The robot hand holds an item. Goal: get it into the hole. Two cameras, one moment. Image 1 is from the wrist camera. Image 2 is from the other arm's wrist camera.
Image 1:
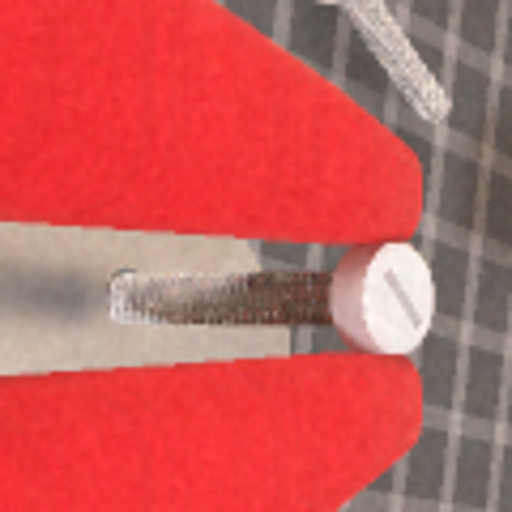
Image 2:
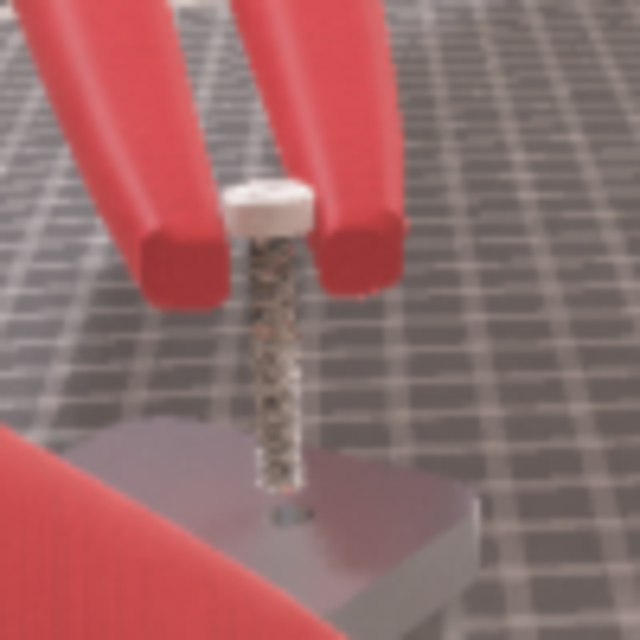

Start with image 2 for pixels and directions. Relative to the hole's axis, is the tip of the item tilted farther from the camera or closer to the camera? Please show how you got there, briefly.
Tip at (281, 485)
20 mm back along its center line: (270, 263)
If it were straight, that would be at (265, 268)
The difference has a component of 6.1 px farther from the camera
At about 3.77 px/mm, that's 6.1 / 3.77 = 1.6 mm
Its rear end leans asin(1.6 / 20) = 5° that way, so its tip points closer to the camera
=> Closer

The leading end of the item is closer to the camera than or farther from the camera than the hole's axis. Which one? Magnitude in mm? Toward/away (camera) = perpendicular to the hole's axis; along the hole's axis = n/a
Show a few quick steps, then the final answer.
Image 2: tip at (281, 485), hole at (288, 516)
Image 1: tip at (125, 298), hole at (125, 295)
Let g be the gap along the axis, d the offset away from image 2's camera, and s the offset to the right in image 2
s ≈ -0.4 mm
In image 2 it looks 2.7 mm out along the axis: 0.91 g + 0.42 d = 2.7
In image 1 it looks 0.0 mm out along the axis: 0.75 g - 0.65 d + 0.06 s = 0.0
Solving: g = 1.9 mm, d = 2.2 mm
=> Farther, 2.2 mm

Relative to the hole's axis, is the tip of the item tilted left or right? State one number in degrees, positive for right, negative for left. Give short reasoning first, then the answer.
Tip at (281, 485)
20 mm back along its center line: (270, 263)
If it were straight, that would be at (265, 268)
The difference has a component of 5.1 px right
At about 11.93 px/mm, that's 5.1 / 11.93 = 0.4 mm
Its rear end leans asin(0.4 / 20) = 1° that way, so its tip points left
=> -1
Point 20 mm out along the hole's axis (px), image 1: (339, 304)
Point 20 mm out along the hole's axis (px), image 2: (272, 299)
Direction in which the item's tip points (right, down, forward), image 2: [0.03, 0.89, 0.45]
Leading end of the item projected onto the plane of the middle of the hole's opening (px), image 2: (282, 505)
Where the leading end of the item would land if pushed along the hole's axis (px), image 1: (105, 297)
